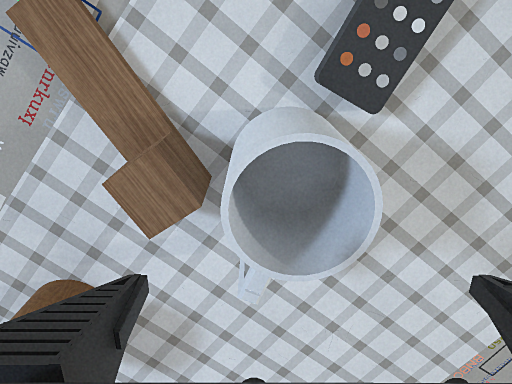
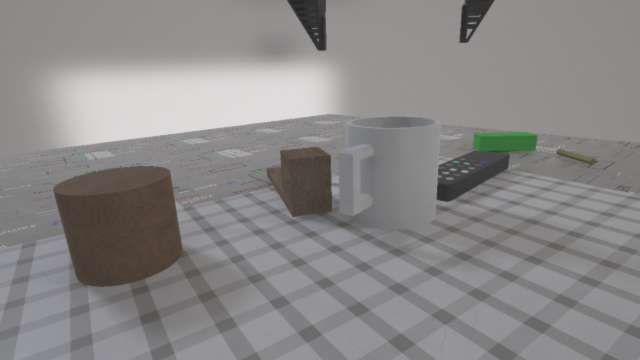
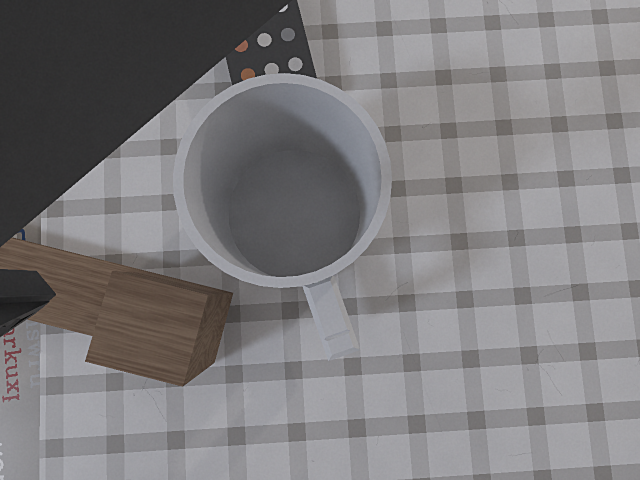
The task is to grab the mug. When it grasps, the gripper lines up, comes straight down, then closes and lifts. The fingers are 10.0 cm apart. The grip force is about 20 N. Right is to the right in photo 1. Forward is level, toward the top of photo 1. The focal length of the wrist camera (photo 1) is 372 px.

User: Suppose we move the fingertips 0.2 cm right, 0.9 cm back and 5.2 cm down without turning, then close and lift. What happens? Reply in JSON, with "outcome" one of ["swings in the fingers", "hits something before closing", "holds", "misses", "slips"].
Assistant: {"outcome": "misses"}

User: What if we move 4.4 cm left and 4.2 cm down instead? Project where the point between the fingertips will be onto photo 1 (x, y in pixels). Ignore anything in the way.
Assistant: [190, 223]

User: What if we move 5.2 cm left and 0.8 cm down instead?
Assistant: [149, 267]

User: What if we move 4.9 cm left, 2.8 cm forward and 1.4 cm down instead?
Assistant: [154, 183]

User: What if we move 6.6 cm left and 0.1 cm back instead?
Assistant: [96, 287]

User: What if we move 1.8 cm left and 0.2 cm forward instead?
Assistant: [251, 277]

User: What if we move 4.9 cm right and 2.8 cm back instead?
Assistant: [449, 352]
